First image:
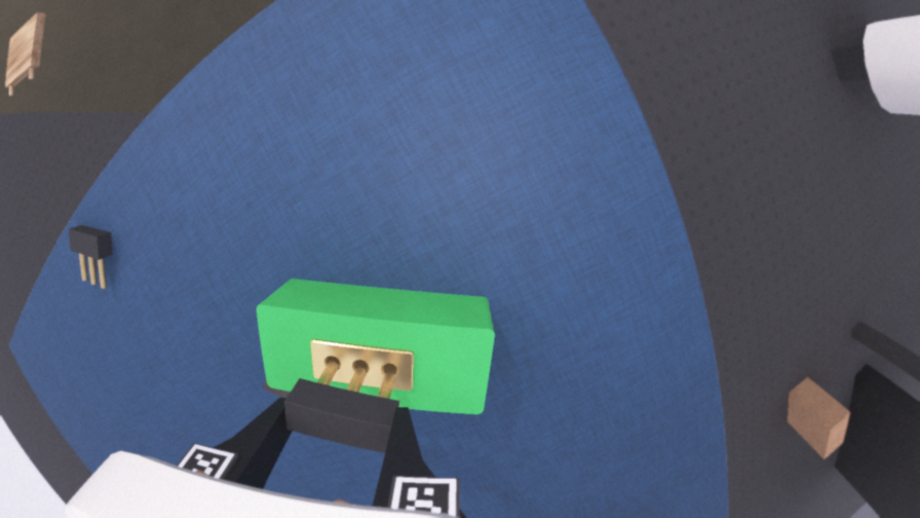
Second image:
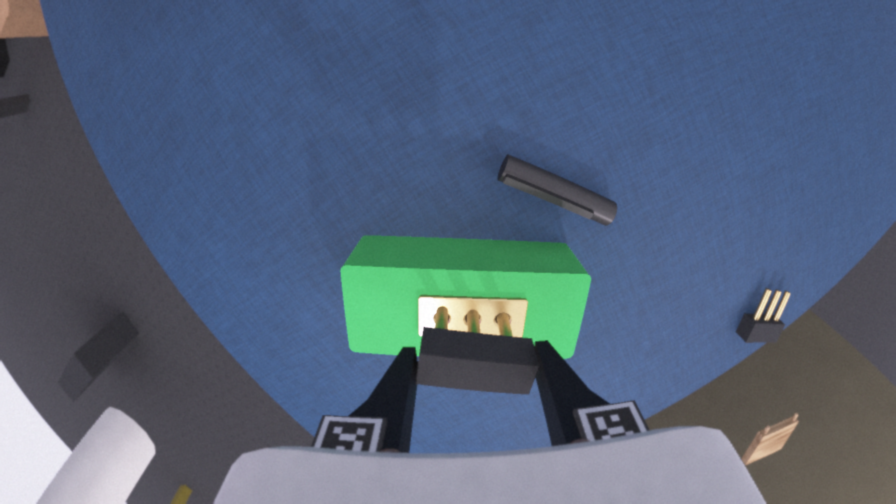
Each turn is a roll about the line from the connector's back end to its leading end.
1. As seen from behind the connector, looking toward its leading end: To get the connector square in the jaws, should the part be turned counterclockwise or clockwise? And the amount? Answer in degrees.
counterclockwise, 11.0°
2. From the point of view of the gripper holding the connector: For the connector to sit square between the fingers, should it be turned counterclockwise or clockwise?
counterclockwise
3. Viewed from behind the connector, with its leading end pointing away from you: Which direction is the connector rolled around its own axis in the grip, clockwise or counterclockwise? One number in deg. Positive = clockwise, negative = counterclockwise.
+11.0
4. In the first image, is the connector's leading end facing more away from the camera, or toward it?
away
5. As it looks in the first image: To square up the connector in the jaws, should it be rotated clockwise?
no
